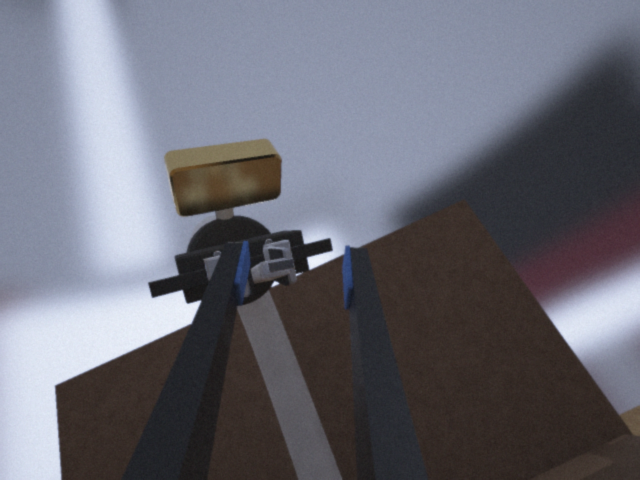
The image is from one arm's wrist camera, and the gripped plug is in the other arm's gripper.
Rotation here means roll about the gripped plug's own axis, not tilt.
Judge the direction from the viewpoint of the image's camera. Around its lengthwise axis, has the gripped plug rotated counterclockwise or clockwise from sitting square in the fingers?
Clockwise
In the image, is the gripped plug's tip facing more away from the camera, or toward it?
Toward
